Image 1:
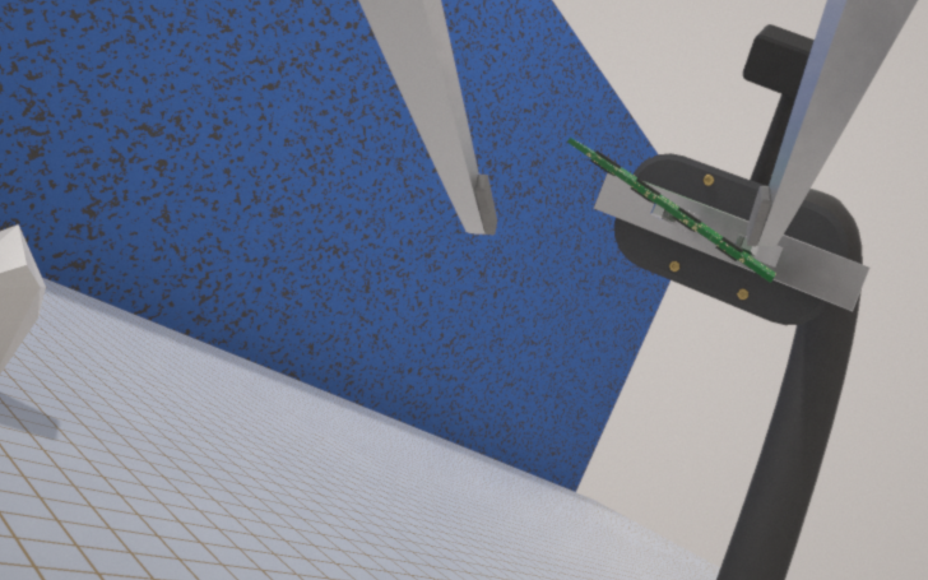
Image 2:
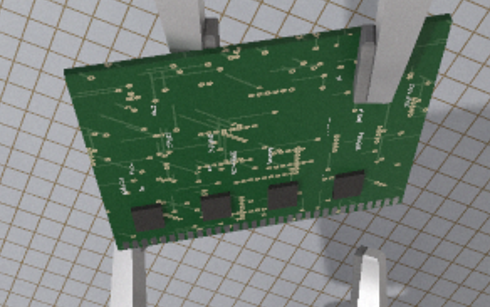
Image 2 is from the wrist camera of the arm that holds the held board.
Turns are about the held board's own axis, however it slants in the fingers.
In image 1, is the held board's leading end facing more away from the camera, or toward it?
toward
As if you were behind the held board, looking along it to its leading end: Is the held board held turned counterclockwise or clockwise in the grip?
counterclockwise
